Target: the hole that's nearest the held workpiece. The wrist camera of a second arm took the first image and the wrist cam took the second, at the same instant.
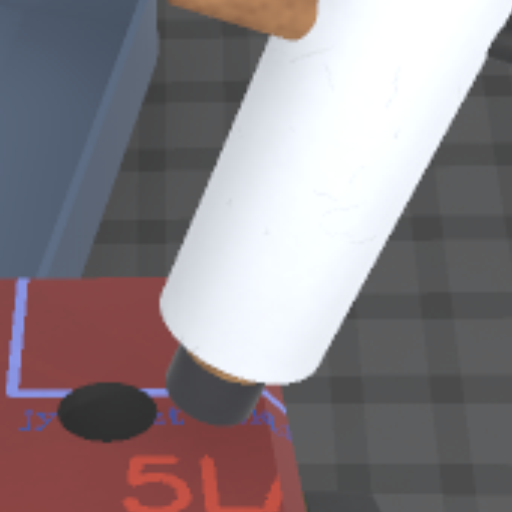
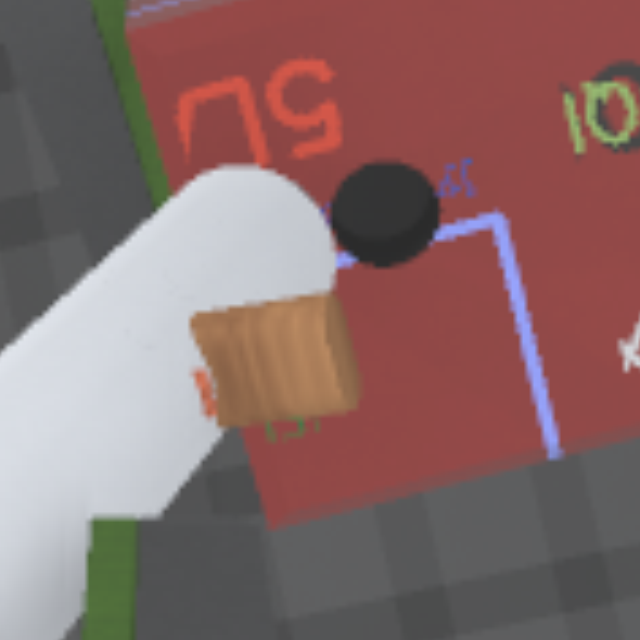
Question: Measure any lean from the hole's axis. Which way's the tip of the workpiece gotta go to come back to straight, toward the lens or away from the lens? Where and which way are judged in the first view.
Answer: Toward

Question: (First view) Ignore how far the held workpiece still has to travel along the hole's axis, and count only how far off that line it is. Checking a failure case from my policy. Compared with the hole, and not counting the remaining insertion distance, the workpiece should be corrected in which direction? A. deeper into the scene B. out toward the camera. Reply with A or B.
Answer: A

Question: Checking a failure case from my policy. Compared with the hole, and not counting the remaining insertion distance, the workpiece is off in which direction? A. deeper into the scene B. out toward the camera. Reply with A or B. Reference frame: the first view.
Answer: B

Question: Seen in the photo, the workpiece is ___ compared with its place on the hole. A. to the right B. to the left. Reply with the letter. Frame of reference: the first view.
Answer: A

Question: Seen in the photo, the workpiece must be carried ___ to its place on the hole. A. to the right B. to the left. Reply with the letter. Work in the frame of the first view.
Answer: B

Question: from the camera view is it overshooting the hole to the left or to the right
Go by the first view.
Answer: to the right

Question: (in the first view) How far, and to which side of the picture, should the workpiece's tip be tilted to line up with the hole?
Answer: 18° to the right
